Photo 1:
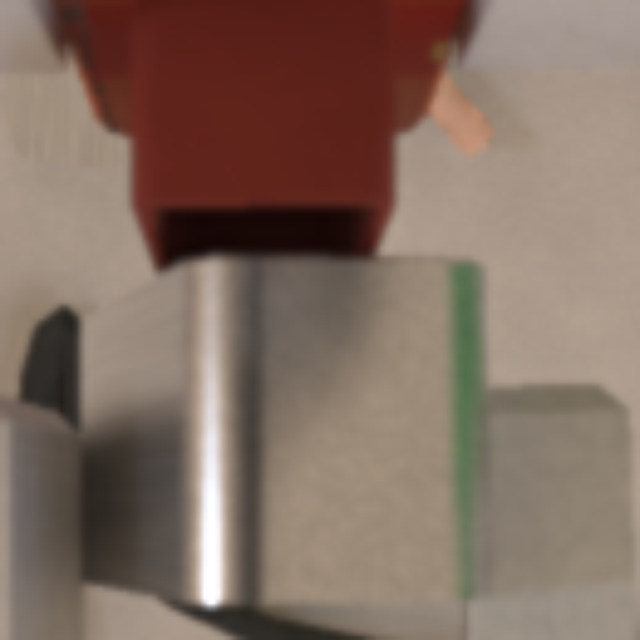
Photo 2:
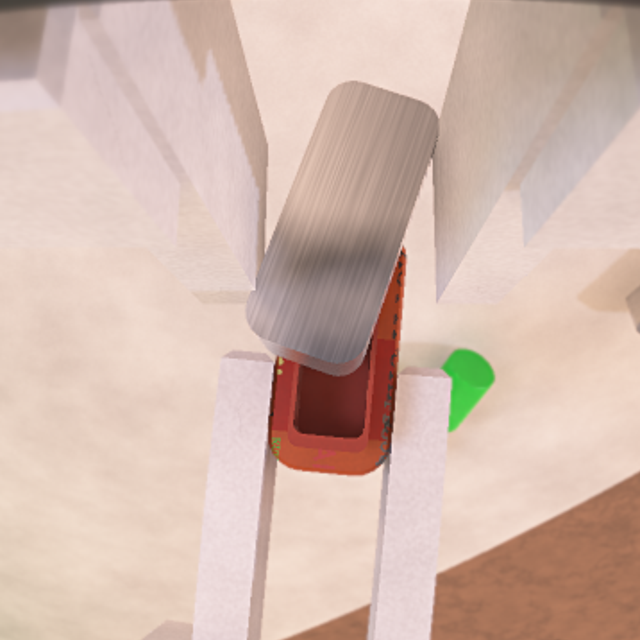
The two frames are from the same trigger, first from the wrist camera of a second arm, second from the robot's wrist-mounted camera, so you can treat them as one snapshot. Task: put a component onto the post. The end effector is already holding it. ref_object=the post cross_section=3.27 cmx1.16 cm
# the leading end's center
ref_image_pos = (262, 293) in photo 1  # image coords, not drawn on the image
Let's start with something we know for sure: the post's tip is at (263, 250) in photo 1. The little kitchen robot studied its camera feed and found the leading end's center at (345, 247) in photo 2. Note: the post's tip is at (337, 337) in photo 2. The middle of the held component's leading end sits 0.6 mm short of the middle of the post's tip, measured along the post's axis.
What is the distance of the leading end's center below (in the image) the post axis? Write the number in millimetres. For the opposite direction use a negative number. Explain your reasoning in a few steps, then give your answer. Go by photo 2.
Leading end at (345, 247), post at (337, 337)
Gap along the axis ≈ 0.6 mm
Pushed straight on, it lands at (345, 248)
Its miss has a component of 88.6 px up in the image
Scale that way ≈ 6.69 px/mm
Offset = 88.6 / 6.69 = 13.2 mm
=> -13.2
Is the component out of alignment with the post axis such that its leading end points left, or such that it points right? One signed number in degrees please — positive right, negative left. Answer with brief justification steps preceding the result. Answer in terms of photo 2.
Leading end at (345, 247)
10 mm back along its center line: (345, 229)
If it were straight, that would be at (345, 229)
The difference has a component of 0.5 px right
At about 7.37 px/mm, that's 0.5 / 7.37 = 0.1 mm
Its back end leans asin(0.1 / 10) = 1° that way, so its leading end points left
=> -1
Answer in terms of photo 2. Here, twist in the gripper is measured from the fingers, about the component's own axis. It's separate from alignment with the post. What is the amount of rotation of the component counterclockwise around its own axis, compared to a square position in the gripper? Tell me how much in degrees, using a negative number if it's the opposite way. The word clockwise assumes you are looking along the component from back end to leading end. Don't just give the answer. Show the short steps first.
Across its leading end, its midline runs from (296, 230) to (396, 265)
Square in the fingers, that would run from (292, 247) to (398, 248)
So it's rolled about 19° clockwise
=> -19
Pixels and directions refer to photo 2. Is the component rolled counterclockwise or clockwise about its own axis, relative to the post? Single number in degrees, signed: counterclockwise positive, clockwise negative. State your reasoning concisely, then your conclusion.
Across its leading end, its midline runs from (296, 230) to (396, 265)
Matched to the post, that would run from (293, 243) to (398, 252)
So it's rolled about 14° clockwise
=> -14
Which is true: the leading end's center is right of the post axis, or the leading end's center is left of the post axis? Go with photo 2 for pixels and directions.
right
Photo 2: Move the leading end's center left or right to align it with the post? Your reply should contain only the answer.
left
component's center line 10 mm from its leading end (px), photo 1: (263, 470)
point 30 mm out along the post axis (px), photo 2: (332, 300)
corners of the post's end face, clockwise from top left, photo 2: (309, 225), (386, 232), (366, 453), (286, 445)
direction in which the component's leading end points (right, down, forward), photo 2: [-0.01, 0.24, 0.97]
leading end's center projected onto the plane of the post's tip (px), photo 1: (262, 281)
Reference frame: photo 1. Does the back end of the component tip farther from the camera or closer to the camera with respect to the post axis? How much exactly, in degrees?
1 degree farther
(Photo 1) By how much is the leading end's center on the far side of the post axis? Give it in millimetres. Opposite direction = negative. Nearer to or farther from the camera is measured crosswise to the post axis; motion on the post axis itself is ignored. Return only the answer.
13.3
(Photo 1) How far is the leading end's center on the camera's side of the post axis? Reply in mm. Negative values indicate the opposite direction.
-13.3
